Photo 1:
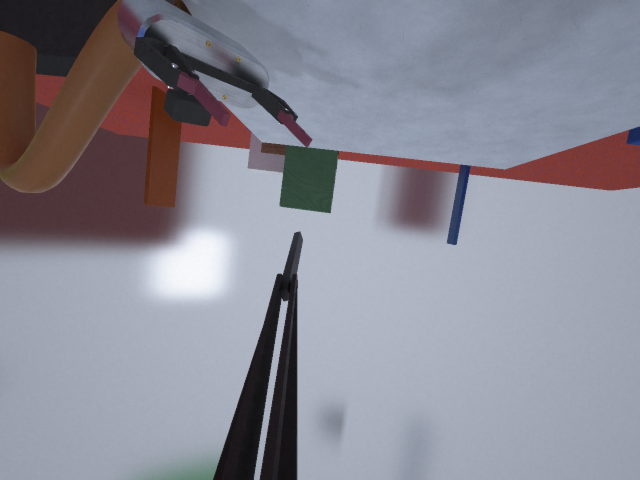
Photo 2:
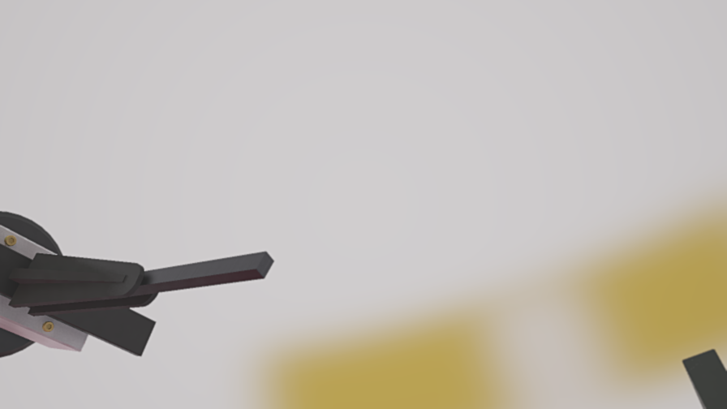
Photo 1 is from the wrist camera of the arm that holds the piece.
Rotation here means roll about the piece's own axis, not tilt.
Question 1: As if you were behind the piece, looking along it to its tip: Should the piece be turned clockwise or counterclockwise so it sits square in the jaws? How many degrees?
Clockwise, 16°
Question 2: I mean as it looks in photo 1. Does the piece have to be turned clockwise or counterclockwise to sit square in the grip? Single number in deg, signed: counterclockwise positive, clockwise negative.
-16
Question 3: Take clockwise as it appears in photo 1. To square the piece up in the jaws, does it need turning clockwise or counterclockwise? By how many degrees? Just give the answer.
Clockwise, 16°
